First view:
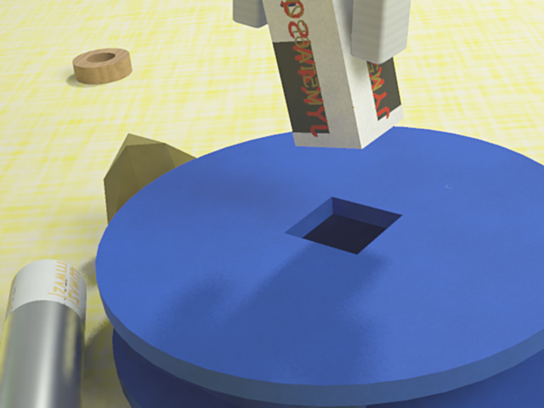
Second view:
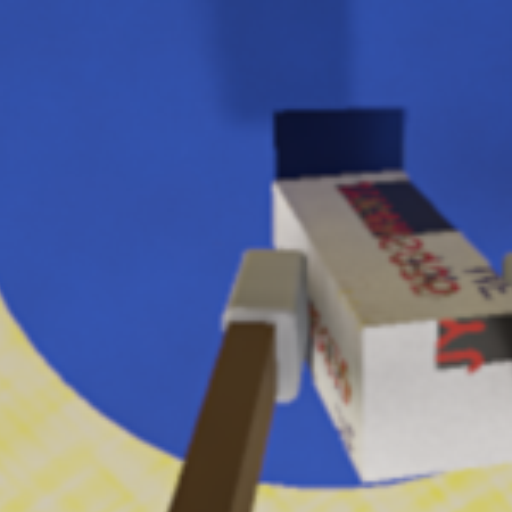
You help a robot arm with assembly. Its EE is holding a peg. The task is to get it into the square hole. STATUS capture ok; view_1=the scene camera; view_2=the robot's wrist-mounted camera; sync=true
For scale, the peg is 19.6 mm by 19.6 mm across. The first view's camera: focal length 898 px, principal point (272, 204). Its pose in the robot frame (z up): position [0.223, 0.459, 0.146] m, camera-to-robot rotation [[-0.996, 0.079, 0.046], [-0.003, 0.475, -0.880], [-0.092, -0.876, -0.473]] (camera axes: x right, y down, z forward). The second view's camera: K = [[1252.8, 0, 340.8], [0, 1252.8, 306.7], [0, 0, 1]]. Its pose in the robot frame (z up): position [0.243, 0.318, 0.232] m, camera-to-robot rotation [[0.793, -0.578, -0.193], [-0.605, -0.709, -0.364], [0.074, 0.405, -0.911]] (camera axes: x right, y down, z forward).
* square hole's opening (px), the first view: (343, 223)
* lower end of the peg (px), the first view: (349, 132)
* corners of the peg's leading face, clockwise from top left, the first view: (295, 145), (339, 117), (404, 118), (361, 148)
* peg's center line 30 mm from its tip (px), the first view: (325, 12)
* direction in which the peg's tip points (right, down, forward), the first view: [0.22, 0.90, 0.37]
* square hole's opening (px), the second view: (340, 173)
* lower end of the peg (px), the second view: (339, 238)
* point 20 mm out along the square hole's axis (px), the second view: (350, 212)
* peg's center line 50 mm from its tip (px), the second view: (440, 388)
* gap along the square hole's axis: 25.7 mm
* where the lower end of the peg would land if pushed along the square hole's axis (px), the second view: (328, 185)
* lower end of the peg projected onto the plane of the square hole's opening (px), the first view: (354, 222)
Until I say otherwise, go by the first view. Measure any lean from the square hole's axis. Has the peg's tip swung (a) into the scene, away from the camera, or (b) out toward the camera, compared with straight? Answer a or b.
b
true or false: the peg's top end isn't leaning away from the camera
false
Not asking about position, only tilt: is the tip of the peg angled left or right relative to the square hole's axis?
right
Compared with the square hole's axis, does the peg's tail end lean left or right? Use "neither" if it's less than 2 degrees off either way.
left
